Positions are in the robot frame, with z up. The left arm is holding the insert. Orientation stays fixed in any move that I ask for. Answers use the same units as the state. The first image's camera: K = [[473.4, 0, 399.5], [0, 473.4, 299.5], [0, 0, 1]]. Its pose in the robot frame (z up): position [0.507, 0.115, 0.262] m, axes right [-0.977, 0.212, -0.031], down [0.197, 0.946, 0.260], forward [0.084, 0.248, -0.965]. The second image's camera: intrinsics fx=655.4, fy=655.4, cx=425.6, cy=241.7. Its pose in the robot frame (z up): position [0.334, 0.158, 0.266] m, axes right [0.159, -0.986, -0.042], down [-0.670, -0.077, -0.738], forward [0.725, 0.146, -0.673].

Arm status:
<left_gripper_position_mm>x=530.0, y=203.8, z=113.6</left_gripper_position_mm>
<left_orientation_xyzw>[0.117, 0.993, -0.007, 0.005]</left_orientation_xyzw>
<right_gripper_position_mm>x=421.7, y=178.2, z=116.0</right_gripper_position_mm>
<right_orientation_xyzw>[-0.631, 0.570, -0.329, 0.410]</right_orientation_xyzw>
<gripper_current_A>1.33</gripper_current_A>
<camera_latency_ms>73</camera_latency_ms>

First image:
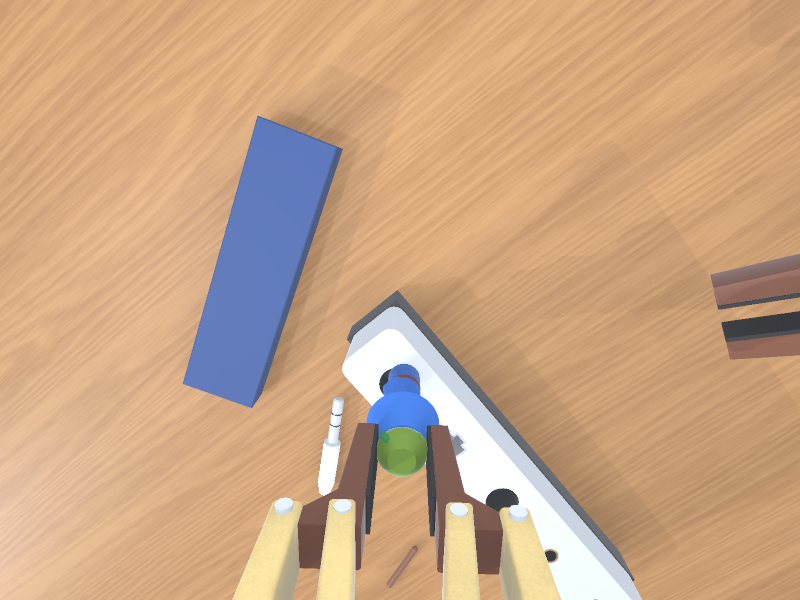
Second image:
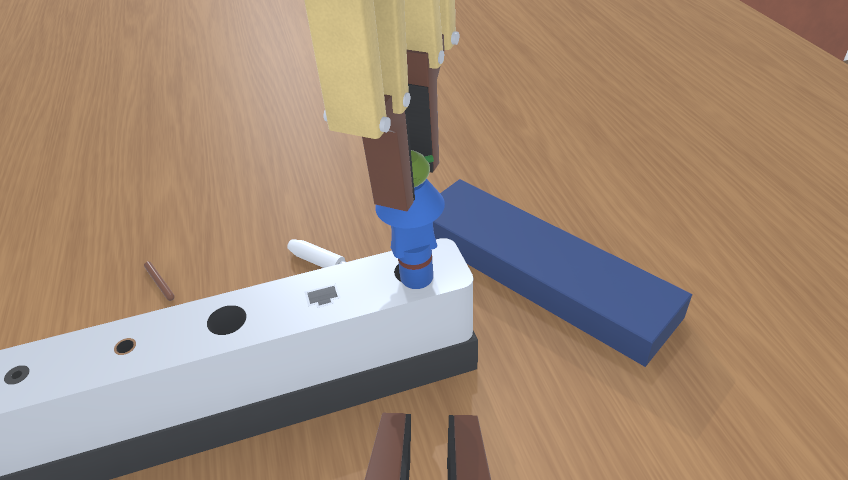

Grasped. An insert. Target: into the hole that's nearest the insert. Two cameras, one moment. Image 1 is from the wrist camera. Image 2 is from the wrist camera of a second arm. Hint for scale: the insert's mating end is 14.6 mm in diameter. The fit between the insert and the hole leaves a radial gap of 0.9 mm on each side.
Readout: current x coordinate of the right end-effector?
421.7 mm
